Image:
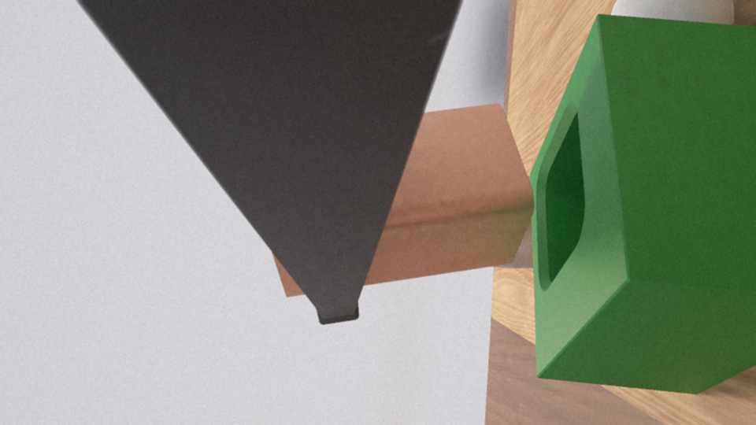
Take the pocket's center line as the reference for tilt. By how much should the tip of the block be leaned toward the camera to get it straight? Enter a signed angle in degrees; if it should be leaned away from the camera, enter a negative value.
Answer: 8°
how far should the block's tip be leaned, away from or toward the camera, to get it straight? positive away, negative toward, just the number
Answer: -8°
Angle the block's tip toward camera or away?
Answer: toward
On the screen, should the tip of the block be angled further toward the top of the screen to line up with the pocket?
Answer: No
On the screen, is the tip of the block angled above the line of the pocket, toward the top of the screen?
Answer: Yes
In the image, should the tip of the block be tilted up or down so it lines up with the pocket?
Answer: down
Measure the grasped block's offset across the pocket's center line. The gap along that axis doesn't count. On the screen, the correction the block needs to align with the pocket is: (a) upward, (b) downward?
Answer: (b) downward
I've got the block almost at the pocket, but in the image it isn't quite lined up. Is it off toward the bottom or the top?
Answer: top
